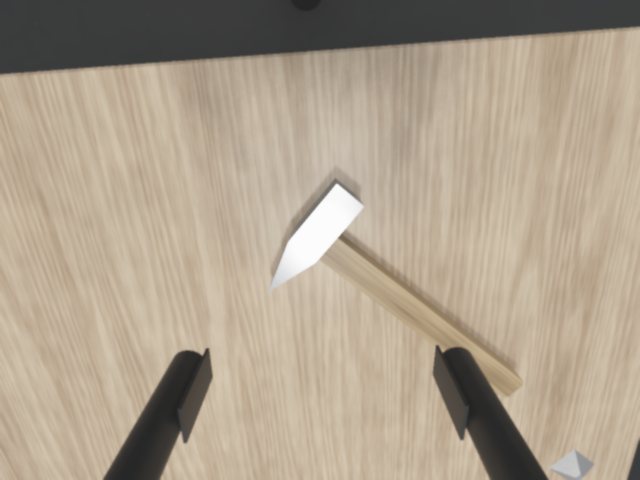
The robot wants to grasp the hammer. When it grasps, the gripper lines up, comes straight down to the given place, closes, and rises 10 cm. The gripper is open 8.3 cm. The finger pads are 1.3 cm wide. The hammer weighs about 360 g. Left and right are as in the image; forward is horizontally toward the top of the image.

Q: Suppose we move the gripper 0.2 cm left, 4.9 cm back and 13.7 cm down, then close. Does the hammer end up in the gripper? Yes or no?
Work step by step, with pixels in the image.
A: Open fingertips: [264, 299] and [372, 297]
Their height above the table: 1.1 cm
Way in: a finger hits the hammer at [374, 300].
Answer: No

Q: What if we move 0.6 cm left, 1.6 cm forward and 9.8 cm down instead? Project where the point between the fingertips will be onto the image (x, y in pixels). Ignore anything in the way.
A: [310, 235]
